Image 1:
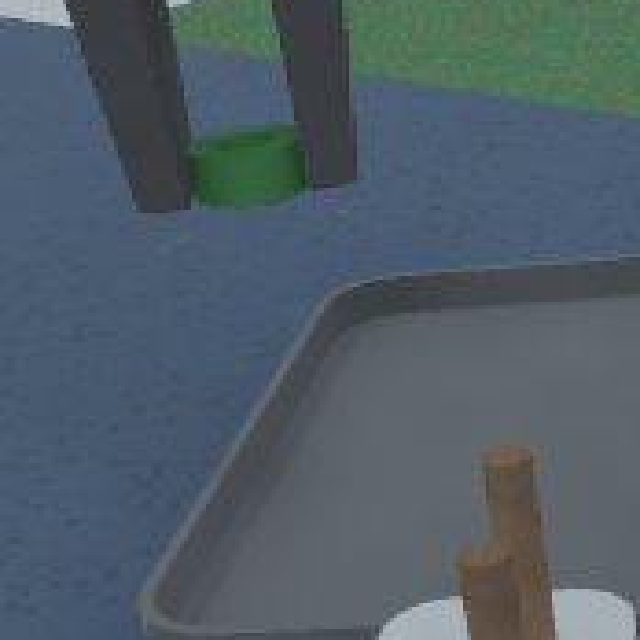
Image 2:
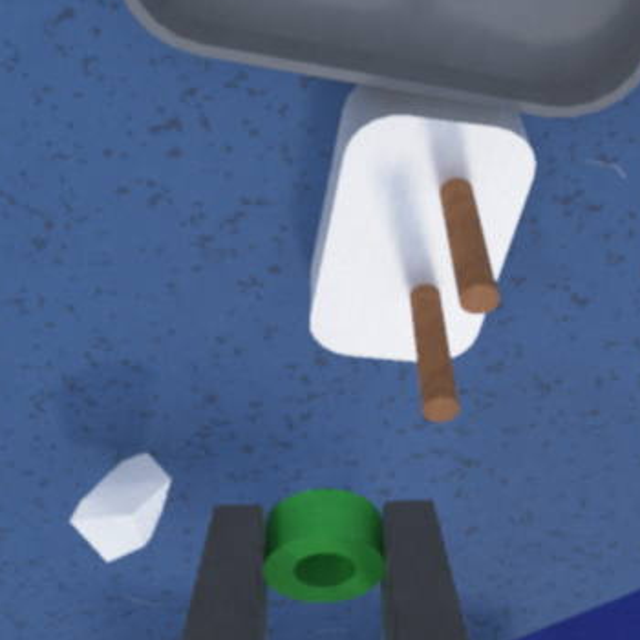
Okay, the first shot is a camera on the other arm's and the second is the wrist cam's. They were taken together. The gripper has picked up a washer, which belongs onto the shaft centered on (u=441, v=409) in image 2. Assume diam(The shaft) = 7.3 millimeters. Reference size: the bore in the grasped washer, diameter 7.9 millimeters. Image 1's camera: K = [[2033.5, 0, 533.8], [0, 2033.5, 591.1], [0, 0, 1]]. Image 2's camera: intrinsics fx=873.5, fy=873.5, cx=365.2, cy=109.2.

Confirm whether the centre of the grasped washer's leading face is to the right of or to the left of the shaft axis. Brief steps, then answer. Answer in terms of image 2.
Leading end at [324, 522], shaft at [441, 409]
Gap along the axis ≈ 42.0 mm
Pushed straight on, it lands at [323, 295]
Its miss has a component of 107.8 px to the left
Scale that way ≈ 5.43 px/mm
Offset = 107.8 / 5.43 = 19.9 mm
Final answer: left
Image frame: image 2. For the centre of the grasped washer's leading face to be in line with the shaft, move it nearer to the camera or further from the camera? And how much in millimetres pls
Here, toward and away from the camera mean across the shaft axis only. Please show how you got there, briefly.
Image 2: leading end at [324, 522], shaft at [441, 409]
Image 1: leading end at [255, 190], shaft at [483, 553]
Let g be the gap along the axis, d the offset away from image 2's camera, and s the offset to the right in image 2
s ≈ -19.8 mm
In image 2 it looks 12.2 mm out along the axis: 0.79 g + 0.61 d + 0.04 s = 12.2
In image 1 it looks 51.7 mm out along the axis: 0.89 g - 0.45 d + 0.03 s = 51.7
Solving: g = 42.0 mm, d = -33.1 mm
Final answer: 33.1 mm further
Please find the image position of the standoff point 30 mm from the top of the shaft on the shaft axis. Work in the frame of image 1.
[449, 333]
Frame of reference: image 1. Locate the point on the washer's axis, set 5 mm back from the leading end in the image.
[247, 152]
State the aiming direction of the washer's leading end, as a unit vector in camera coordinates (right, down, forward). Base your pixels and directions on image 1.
[0.12, 0.87, 0.47]
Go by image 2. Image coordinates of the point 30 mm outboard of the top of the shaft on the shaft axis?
[462, 560]
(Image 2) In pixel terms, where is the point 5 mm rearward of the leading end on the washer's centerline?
[324, 558]
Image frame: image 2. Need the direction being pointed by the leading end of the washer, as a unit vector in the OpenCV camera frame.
[-0.05, -0.54, 0.84]
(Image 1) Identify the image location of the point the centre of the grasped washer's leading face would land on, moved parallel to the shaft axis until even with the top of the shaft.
[312, 479]
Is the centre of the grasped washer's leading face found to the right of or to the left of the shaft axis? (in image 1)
left
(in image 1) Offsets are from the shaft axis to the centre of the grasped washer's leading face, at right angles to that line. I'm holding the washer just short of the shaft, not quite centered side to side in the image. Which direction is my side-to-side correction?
Rightward.
